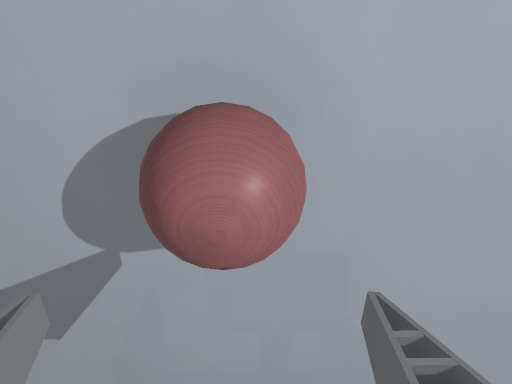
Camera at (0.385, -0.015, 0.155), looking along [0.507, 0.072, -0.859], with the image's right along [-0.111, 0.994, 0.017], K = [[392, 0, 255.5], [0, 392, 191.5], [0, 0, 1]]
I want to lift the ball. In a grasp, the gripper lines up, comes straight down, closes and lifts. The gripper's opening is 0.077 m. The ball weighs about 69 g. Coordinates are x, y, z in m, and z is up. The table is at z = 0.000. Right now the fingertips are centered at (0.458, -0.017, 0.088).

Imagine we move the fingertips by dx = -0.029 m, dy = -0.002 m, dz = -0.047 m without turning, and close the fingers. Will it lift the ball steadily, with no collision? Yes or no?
No

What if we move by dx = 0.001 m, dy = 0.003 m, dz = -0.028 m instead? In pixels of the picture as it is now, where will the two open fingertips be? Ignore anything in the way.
(95, 240) and (349, 240)

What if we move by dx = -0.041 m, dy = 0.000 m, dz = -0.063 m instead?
(111, 72) and (346, 74)

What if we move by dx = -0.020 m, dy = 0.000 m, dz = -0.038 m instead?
(90, 163) and (347, 164)

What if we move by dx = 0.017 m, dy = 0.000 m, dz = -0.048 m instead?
(110, 241) and (319, 241)
